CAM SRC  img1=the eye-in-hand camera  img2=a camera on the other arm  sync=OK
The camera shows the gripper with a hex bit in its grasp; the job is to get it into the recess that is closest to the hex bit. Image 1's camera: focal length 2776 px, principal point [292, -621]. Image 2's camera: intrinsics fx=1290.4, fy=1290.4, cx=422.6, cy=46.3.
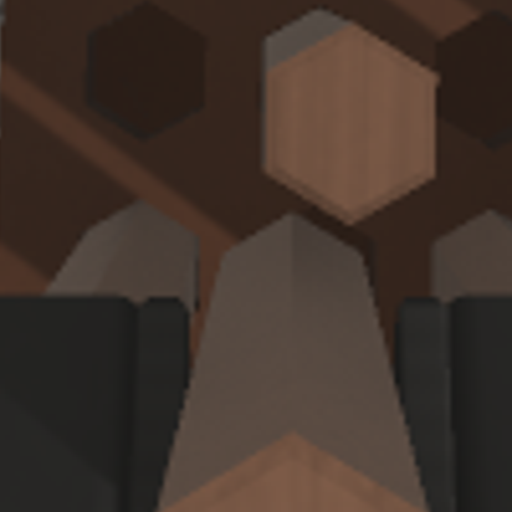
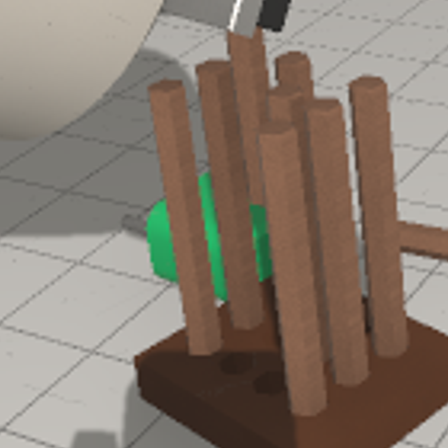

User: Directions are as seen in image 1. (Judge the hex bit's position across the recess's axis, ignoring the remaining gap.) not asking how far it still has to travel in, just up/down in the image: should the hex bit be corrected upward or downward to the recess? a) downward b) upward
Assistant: a
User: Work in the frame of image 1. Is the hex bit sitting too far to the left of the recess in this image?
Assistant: Yes
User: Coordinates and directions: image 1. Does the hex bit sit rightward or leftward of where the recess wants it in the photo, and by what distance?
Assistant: Leftward, 2.1 mm
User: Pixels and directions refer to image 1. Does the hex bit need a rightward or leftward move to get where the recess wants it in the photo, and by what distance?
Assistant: Rightward, 2.1 mm
